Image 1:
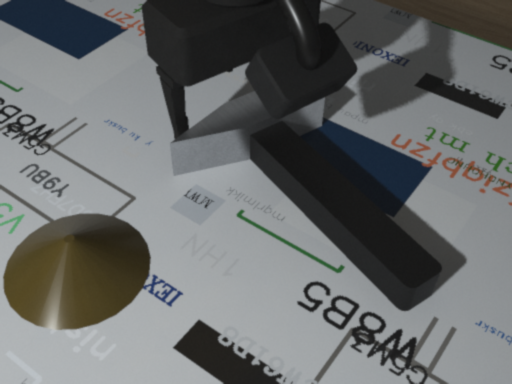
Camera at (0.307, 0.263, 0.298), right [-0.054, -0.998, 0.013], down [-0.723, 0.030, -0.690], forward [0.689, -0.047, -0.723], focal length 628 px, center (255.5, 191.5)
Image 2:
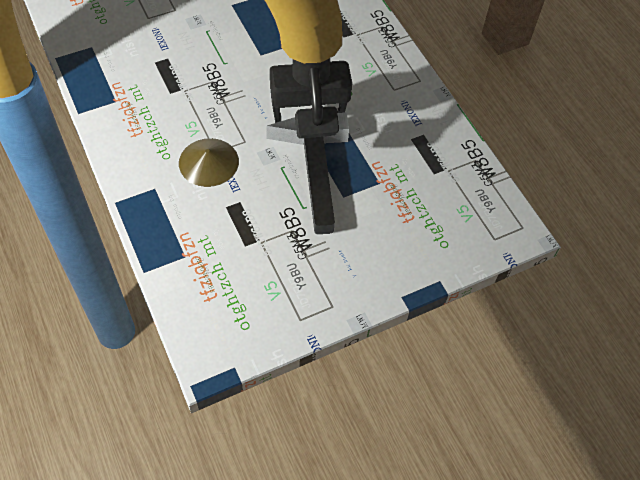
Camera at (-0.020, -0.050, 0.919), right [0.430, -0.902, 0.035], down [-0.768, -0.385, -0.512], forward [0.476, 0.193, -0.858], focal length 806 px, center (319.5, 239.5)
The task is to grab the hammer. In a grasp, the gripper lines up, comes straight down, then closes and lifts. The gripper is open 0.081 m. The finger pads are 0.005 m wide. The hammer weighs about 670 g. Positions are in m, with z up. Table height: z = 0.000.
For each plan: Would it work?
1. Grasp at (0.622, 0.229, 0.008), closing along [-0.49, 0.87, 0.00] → Yes
